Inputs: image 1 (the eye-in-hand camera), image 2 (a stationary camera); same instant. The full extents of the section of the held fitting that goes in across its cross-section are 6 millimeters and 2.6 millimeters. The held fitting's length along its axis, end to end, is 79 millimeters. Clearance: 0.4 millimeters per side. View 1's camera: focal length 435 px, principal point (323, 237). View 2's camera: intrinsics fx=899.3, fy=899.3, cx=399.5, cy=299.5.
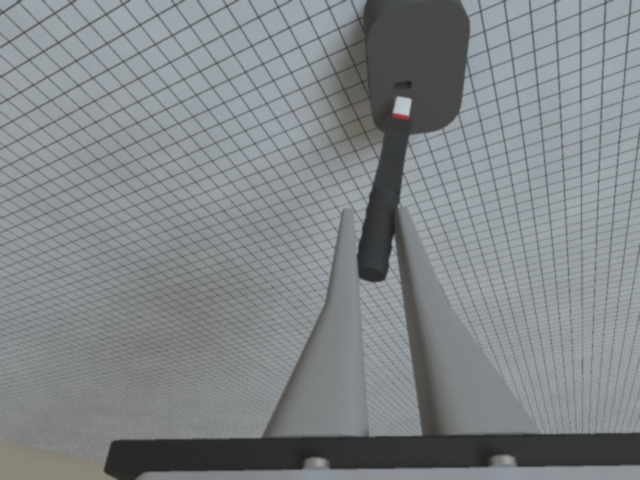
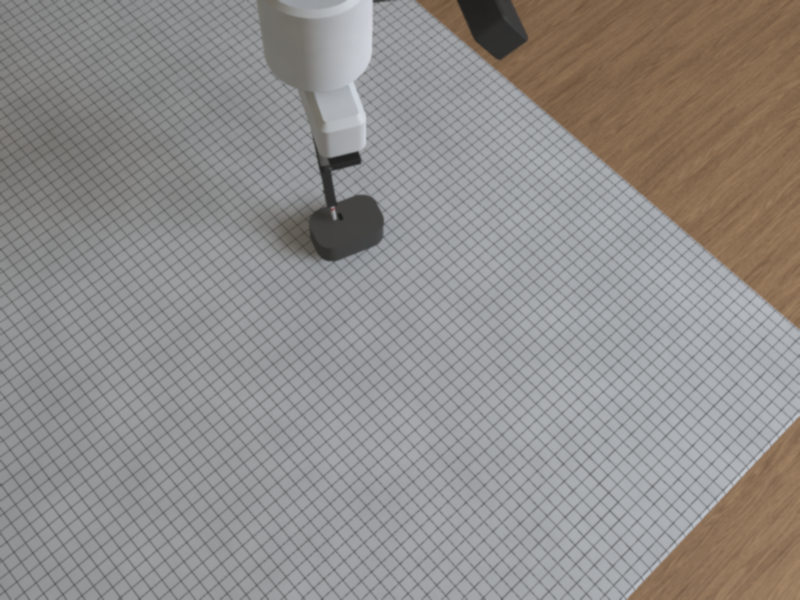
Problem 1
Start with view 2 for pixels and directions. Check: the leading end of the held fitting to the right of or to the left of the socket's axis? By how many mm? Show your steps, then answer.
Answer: Tip at (334, 217), socket at (340, 216)
Gap along the axis ≈ 2.4 mm
Pushed straight in, it lands at (334, 218)
Its miss has a component of 6.1 px to the left
Scale that way ≈ 1.36 px/mm
Offset = 6.1 / 1.36 = 4.5 mm
Final answer: left, 4.5 mm
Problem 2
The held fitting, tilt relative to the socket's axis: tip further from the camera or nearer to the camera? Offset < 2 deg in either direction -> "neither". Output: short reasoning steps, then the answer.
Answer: If it were straight, the held fitting would be seen about 31° from end-on
It's seen about 44° from end-on
Its tail end leans 44 - 31 = 13° further from the camera, so its tip points nearer to the camera
Final answer: nearer
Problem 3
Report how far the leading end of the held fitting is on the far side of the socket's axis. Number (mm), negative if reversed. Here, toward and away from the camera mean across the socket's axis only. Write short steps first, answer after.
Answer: View 2: tip at (334, 217), socket at (340, 216)
View 1: tip at (403, 100), socket at (402, 85)
Let g be the gap along the axis, d the offset away from view 2's camera, and s the offset to the right in view 2
s ≈ -4.5 mm
In view 2 it looks -0.2 mm out along the axis: 0.51 g + 0.86 d + 0.01 s = -0.2
In view 1 it looks 5.2 mm out along the axis: 0.56 g - 0.43 d - 0.71 s = 5.2
Solving: g = 2.4 mm, d = -1.6 mm
Final answer: -1.6
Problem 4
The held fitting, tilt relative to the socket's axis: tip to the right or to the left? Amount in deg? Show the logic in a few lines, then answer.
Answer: Tip at (334, 217)
30 mm back along its center line: (328, 188)
If it were straight, that would be at (333, 195)
The difference has a component of 4.1 px to the left
At about 1.42 px/mm, that's 4.1 / 1.42 = 2.9 mm
Its tail end leans asin(2.9 / 30) = 6° that way, so its tip points to the right
Final answer: right, 6 deg
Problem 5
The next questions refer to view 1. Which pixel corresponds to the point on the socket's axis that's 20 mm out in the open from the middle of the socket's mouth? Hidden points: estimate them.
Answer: (409, 118)
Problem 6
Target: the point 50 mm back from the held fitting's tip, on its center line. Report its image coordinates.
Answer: (384, 196)
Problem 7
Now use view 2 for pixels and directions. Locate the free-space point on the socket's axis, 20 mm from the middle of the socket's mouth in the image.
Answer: (339, 202)
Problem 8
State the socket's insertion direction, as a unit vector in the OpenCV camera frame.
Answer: [-0.04, 0.43, 0.90]
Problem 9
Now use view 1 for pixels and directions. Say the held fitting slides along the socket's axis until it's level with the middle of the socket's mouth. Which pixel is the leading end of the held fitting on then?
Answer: (402, 96)
